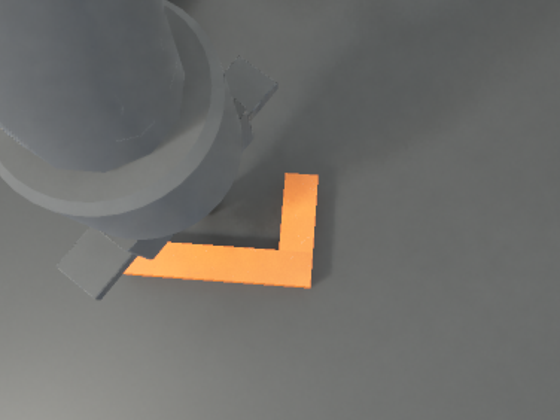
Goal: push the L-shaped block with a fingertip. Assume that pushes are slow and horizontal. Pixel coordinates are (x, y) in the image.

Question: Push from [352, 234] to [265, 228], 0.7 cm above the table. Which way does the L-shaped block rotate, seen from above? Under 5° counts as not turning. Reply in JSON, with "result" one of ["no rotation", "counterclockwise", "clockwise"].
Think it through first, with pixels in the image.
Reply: In the image, it goes mostly left.
The center of mass is at [242, 249].
The push's line passes above the center of mass.
Pushing left, above the center of mass, turns it counterclockwise.
Answer: {"result": "counterclockwise"}
